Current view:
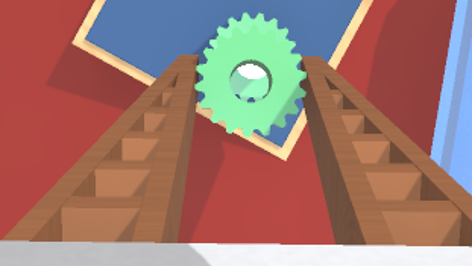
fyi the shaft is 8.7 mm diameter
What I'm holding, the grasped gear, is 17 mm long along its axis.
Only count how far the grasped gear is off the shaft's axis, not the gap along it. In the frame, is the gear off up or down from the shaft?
down

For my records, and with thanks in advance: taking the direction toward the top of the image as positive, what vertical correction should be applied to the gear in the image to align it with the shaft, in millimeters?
+5.4 mm

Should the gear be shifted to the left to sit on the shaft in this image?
No

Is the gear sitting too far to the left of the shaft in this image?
Yes

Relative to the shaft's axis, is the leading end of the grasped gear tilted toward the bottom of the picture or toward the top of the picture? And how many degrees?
6° down

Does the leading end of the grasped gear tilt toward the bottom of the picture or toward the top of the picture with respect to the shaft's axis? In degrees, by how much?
6° down

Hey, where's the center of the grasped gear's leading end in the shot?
(249, 84)

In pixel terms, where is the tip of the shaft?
(253, 60)

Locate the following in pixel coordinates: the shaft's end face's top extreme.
(253, 41)

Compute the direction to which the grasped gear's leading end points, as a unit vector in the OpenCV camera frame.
[0.01, 0.11, 0.99]

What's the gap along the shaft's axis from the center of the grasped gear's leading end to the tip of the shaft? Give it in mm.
Hard to tell when looking along the axis: roughly 0 to 10 mm. A look from the side would settle it.

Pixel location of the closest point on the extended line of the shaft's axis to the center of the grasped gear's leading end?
(254, 60)

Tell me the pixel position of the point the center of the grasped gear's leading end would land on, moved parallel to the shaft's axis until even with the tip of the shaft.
(249, 83)

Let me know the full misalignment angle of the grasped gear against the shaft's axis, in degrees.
6

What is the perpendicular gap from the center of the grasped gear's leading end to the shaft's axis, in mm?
5.5
